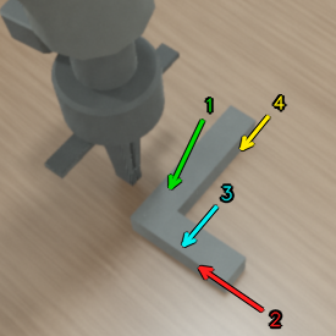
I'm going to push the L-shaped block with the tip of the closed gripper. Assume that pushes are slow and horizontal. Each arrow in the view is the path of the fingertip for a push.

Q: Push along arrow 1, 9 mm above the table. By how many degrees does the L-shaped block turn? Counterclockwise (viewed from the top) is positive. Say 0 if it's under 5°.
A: 0
